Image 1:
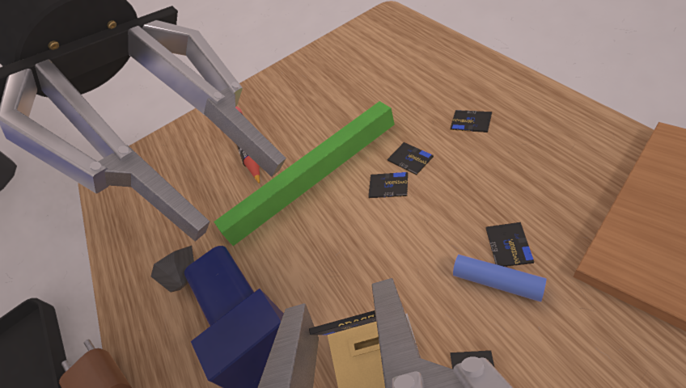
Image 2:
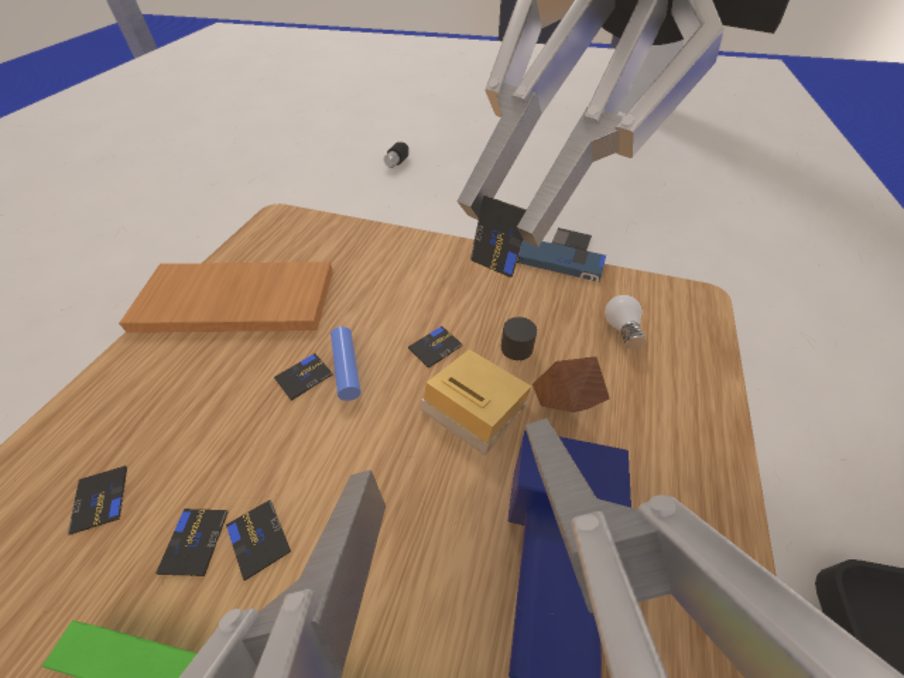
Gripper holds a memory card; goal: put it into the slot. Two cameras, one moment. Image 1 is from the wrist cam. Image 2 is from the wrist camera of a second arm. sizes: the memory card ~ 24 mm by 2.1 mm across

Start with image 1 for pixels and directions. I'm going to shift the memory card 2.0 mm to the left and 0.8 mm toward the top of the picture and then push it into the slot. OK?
No. Swing the memory card's back end 4° to the left and 6° toward the top of the picture, pivoting on its leading end. Then make that move, and slide it straight in.
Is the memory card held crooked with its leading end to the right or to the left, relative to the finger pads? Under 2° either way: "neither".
left
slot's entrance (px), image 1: [375, 341]
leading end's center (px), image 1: [354, 324]
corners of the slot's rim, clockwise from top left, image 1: [353, 343], [395, 332], [396, 338], [355, 350]
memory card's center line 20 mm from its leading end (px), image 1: [348, 323]
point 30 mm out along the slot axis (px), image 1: [367, 336]
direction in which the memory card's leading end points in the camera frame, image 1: [0.13, 0.34, 0.93]
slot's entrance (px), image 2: [466, 389]
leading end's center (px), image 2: [490, 268]
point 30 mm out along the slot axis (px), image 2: [474, 351]
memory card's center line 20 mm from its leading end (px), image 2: [500, 228]
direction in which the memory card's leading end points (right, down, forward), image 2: [-0.17, 0.83, 0.53]
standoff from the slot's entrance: 82.2 mm
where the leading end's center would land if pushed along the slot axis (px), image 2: [465, 386]
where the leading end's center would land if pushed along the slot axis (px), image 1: [378, 342]
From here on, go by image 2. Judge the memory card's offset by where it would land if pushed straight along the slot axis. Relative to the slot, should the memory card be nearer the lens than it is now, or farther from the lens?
Nearer
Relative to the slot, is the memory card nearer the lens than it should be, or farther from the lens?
Farther
